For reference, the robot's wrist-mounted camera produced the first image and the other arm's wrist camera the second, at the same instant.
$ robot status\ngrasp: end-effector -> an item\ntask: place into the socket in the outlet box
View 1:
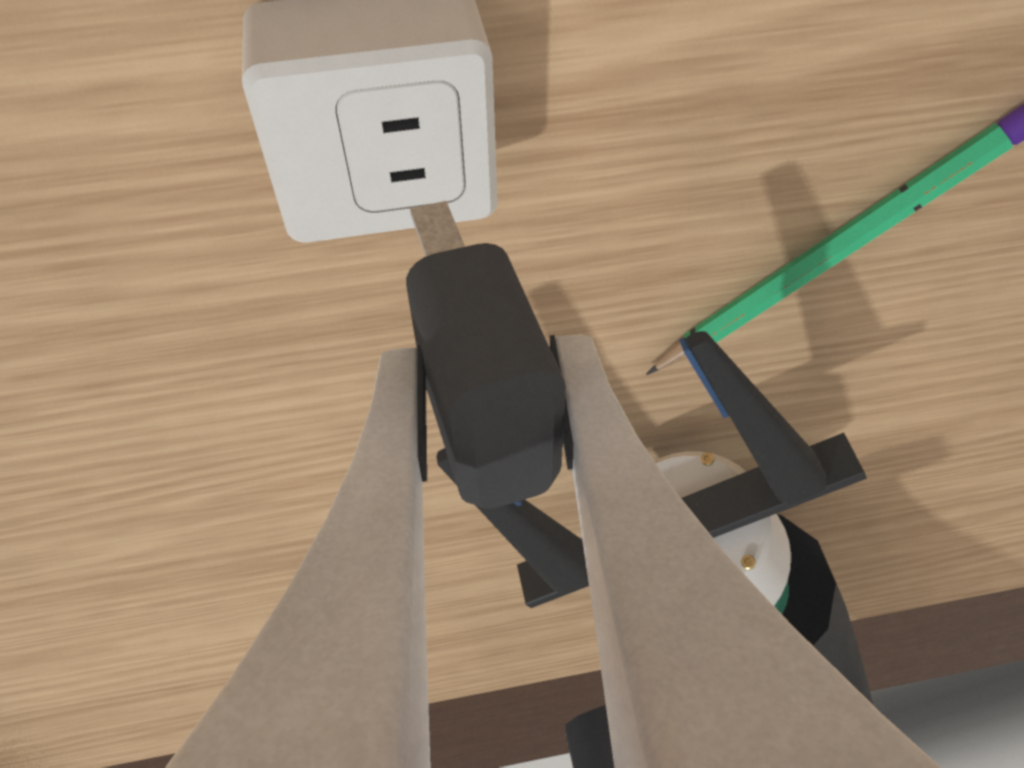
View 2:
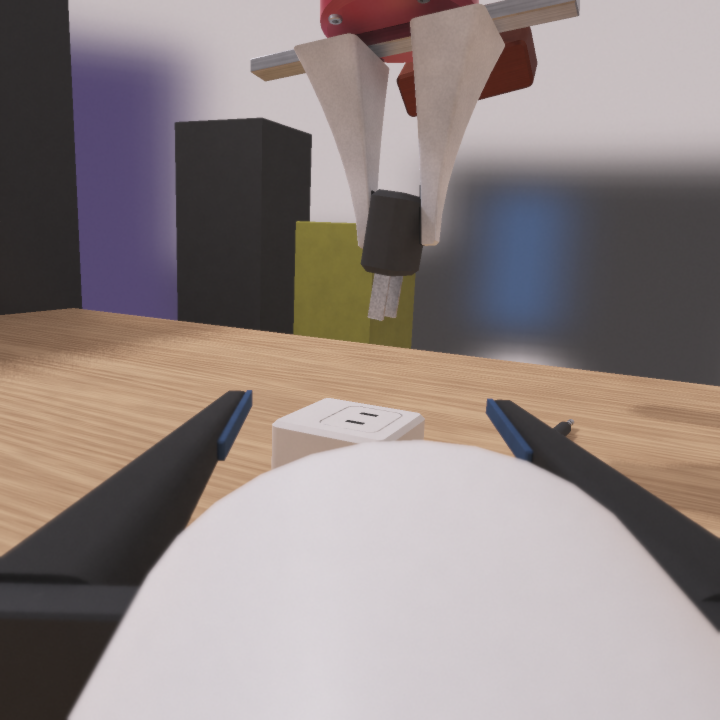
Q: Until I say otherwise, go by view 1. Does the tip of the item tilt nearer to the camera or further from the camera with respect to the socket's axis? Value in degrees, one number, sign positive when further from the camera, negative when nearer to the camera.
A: 1

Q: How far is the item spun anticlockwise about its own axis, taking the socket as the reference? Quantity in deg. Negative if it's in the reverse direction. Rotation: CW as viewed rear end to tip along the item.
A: 0

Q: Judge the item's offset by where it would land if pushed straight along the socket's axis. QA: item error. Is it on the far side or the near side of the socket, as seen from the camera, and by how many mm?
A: Near side, 11 mm

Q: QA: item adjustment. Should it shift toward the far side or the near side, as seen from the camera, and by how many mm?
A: Far side, 11 mm

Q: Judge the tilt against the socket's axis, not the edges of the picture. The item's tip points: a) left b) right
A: a

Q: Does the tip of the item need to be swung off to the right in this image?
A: Yes.
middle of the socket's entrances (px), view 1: (404, 150)
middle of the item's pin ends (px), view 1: (431, 235)
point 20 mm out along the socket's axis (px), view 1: (415, 212)
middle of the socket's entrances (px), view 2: (362, 418)
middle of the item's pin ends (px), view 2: (382, 317)
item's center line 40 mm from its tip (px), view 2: (398, 216)
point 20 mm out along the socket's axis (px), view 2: (364, 369)
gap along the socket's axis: 3.9 cm
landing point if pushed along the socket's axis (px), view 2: (377, 412)
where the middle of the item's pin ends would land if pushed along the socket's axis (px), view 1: (406, 105)

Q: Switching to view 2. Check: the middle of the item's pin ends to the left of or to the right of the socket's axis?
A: right
